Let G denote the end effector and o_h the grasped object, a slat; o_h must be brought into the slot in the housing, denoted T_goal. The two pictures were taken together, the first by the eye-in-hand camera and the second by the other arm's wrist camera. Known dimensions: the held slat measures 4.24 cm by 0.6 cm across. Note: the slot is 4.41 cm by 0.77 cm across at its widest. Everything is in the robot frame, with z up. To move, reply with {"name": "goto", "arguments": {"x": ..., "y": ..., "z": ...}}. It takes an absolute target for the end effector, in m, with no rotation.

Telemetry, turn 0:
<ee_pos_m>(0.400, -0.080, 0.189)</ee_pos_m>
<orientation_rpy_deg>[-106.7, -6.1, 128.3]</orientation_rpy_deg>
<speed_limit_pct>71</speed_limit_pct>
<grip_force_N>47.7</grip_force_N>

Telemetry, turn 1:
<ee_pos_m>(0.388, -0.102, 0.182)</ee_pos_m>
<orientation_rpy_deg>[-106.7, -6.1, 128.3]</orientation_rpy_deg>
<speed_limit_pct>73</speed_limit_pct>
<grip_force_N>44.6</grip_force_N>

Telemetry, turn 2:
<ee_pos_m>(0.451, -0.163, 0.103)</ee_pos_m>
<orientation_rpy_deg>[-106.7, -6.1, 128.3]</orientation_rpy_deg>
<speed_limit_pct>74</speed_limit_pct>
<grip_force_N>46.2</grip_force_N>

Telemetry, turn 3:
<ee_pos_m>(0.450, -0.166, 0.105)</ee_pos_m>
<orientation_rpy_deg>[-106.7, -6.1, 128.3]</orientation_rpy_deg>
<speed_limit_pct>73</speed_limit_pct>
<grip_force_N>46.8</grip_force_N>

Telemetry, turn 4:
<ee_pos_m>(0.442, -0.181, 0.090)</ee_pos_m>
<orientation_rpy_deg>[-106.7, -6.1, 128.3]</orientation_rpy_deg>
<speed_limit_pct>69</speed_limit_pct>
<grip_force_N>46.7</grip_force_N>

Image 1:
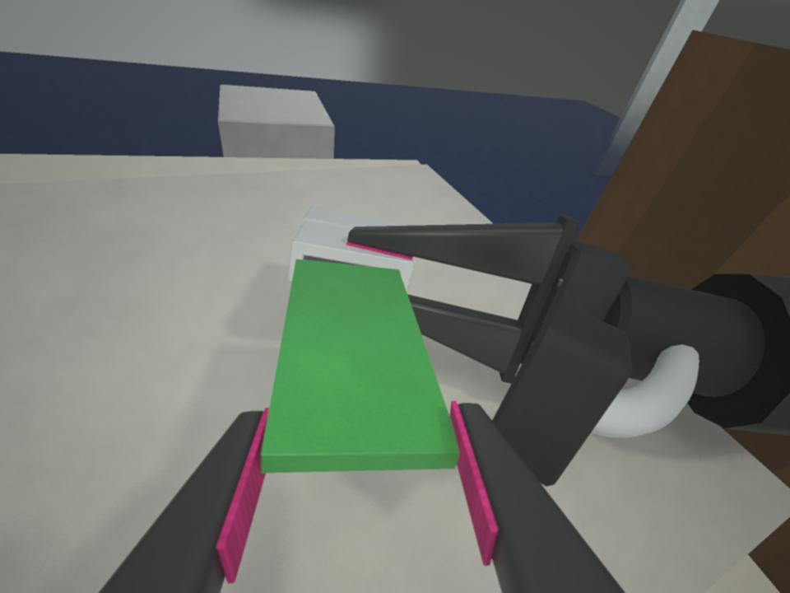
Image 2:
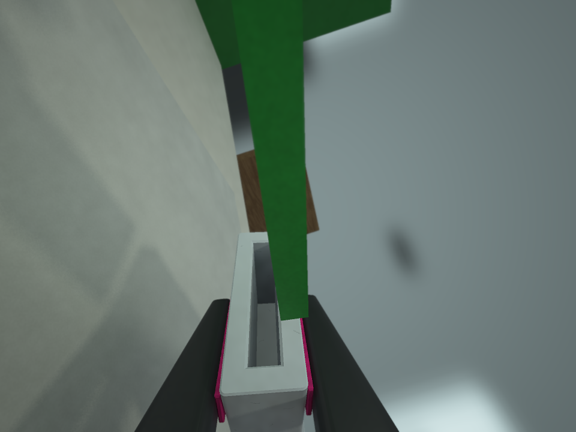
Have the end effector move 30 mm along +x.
{"name": "goto", "arguments": {"x": 0.472, "y": -0.181, "z": 0.090}}
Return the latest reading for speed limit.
69%
